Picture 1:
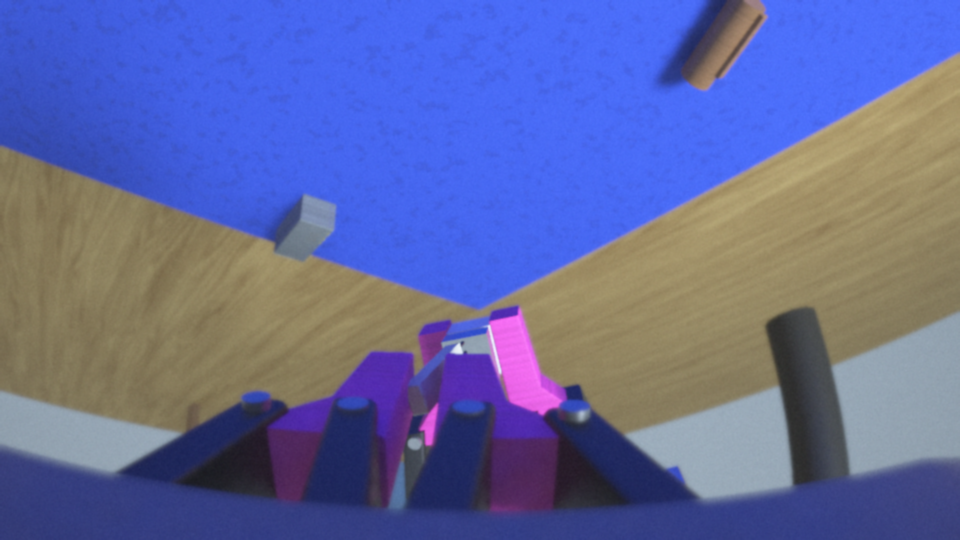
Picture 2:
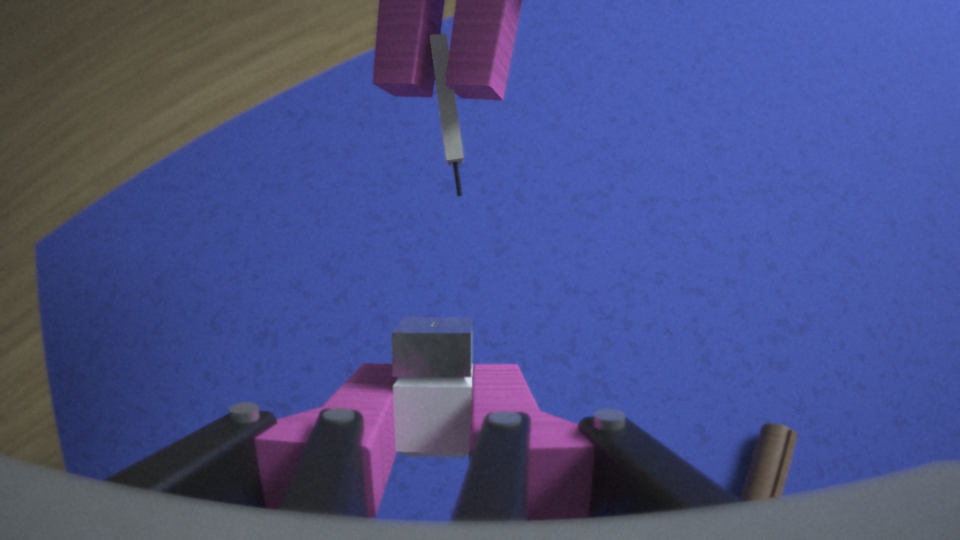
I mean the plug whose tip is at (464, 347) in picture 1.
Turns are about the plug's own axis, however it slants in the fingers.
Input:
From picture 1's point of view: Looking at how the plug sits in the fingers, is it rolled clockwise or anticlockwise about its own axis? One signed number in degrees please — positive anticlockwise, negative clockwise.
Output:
17
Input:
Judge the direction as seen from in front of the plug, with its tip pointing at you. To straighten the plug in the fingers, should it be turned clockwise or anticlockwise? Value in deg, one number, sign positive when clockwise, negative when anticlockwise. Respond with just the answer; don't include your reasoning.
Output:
-17
